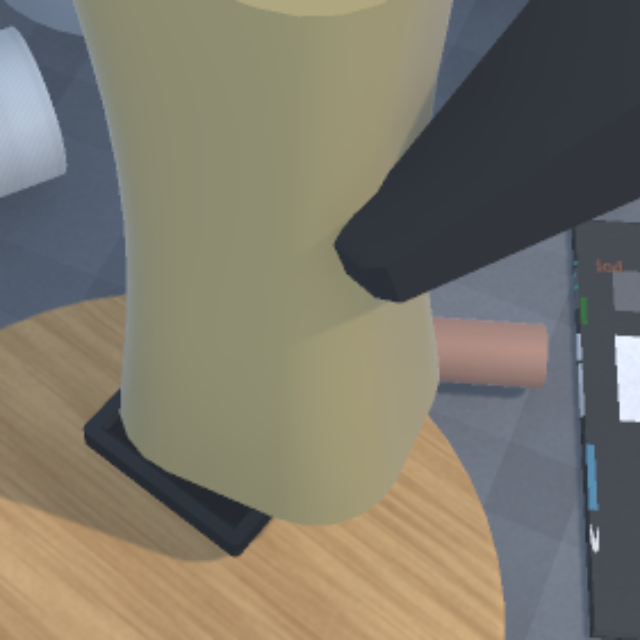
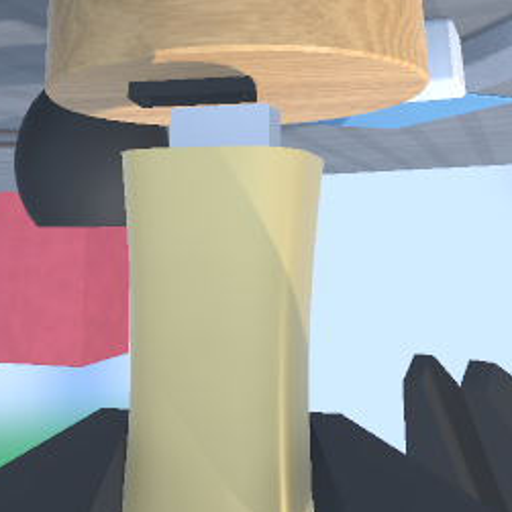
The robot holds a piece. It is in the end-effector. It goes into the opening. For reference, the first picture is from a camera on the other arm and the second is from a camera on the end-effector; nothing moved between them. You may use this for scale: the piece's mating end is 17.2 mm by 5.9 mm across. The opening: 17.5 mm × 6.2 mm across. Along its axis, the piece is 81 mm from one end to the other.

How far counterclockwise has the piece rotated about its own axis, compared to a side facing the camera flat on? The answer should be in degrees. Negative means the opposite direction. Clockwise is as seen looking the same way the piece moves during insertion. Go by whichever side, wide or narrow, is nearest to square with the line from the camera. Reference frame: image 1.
-27
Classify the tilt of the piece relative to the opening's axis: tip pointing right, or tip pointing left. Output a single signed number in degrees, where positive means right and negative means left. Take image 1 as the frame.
2
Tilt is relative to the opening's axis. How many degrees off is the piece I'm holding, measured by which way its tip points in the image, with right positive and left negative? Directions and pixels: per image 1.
2°
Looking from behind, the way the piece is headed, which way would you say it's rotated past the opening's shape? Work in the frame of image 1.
Counterclockwise.
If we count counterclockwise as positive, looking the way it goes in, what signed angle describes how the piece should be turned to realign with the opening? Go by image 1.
-13°
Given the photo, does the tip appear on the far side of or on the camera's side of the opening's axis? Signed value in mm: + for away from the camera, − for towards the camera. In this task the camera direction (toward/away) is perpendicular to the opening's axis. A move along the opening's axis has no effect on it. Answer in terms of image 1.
2
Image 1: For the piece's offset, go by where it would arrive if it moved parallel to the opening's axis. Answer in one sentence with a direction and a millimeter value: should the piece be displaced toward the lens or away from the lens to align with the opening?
It should be displaced 2 mm toward the lens.
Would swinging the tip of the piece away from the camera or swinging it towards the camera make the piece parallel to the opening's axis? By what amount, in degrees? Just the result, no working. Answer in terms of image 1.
Away, 1°
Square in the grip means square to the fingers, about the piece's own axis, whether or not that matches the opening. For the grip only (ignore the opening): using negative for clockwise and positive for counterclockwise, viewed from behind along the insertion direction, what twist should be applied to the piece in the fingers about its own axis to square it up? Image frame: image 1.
-21°
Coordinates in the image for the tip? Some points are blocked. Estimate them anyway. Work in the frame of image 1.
(281, 422)
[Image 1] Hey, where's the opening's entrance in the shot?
(188, 452)
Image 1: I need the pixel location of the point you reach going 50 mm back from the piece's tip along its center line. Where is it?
(273, 126)
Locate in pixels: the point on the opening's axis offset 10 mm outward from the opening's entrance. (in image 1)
(185, 406)
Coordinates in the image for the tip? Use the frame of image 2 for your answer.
(225, 108)
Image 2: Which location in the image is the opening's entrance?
(193, 100)
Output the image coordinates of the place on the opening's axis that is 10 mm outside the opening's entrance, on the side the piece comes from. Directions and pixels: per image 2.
(194, 156)
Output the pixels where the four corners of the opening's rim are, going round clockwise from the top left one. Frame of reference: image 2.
(141, 99), (240, 94), (244, 101), (150, 105)
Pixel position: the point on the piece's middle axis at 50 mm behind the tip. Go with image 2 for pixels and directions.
(219, 445)
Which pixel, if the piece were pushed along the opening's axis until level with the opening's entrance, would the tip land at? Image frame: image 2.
(224, 89)
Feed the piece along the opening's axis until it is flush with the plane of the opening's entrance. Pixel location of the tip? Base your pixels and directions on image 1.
(281, 436)
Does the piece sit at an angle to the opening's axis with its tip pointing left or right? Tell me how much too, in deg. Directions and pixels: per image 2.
Right, 2°
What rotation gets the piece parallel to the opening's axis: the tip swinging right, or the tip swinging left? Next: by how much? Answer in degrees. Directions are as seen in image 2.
Left, 2°
